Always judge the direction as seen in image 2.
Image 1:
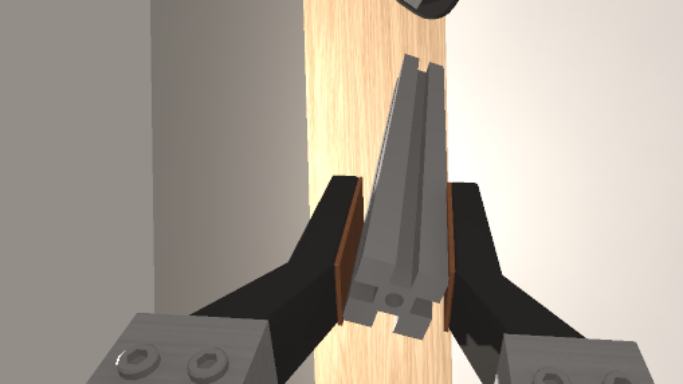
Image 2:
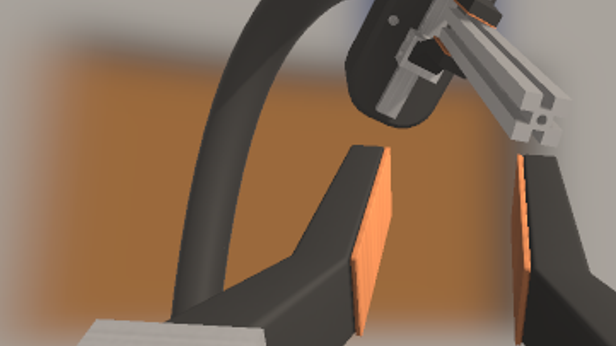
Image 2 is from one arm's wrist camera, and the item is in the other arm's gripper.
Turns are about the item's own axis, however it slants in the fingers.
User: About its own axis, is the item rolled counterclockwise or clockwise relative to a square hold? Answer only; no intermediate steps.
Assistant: counterclockwise
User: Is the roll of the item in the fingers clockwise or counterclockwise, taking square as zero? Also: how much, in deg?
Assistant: counterclockwise, 15.3°
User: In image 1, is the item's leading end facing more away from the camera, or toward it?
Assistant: away
